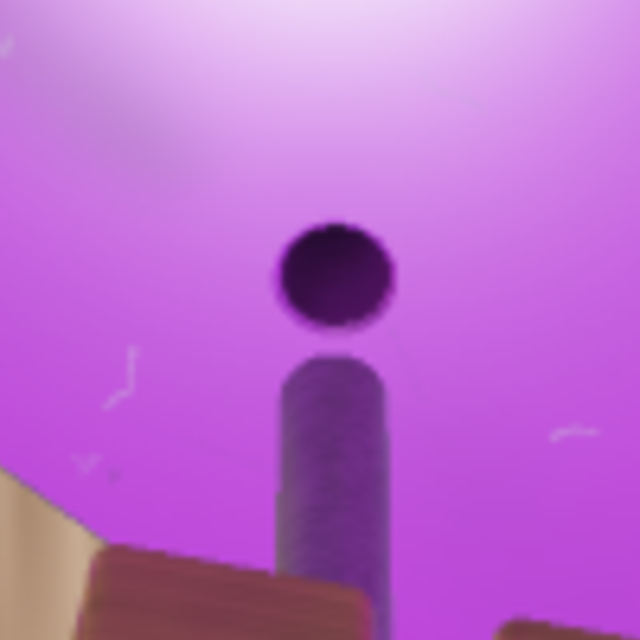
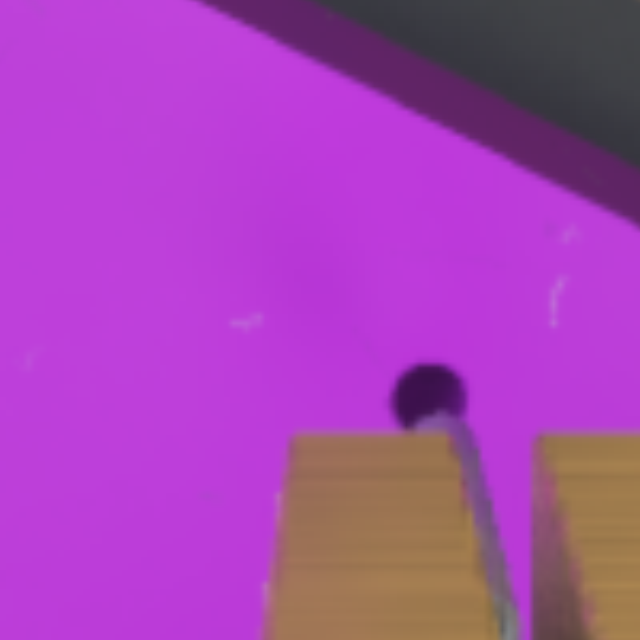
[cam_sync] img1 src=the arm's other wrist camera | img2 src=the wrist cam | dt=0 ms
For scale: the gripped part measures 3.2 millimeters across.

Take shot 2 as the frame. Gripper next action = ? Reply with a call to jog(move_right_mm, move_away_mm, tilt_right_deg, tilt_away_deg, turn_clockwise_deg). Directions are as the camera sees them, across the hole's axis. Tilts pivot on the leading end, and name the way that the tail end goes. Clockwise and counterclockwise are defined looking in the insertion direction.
jog(-0.1, 0.1, 0, 0, 0)
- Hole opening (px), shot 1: (335, 279)
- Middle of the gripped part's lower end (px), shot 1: (333, 397)
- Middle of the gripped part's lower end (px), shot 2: (441, 447)
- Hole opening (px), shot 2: (430, 402)
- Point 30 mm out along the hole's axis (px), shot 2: (477, 630)
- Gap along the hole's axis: 7.0 mm
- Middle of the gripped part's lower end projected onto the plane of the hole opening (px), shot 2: (431, 401)
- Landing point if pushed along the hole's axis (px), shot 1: (333, 281)
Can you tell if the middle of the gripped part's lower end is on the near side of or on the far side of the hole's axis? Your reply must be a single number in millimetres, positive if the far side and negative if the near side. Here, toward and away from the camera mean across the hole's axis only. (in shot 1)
0.1
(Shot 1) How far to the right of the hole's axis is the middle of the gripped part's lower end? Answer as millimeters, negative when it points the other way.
-0.1
